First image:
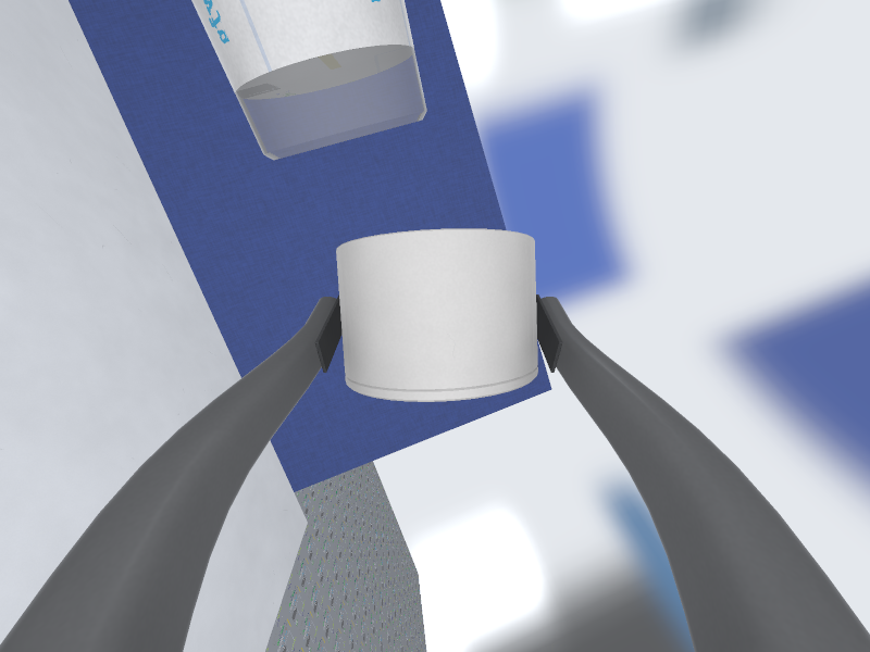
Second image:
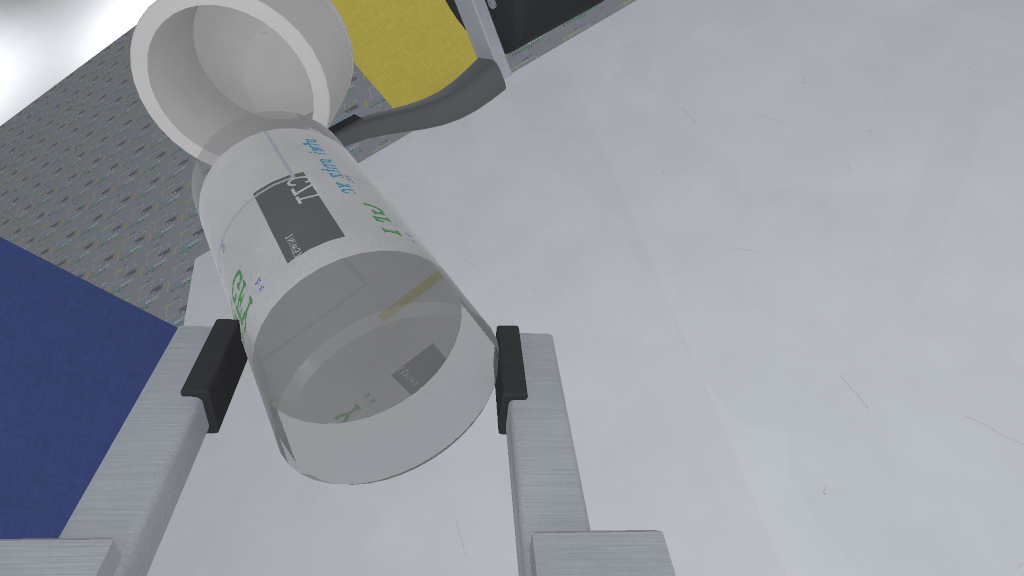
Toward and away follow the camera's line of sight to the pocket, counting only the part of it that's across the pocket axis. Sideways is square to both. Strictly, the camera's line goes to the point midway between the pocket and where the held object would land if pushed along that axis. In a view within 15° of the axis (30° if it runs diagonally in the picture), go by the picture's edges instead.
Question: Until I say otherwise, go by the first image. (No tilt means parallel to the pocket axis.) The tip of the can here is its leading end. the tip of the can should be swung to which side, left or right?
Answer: left
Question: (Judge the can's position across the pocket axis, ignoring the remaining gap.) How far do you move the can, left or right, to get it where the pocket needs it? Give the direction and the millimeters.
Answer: 27.5 mm right
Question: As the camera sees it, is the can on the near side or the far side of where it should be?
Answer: the near side
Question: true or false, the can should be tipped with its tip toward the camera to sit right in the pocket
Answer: true
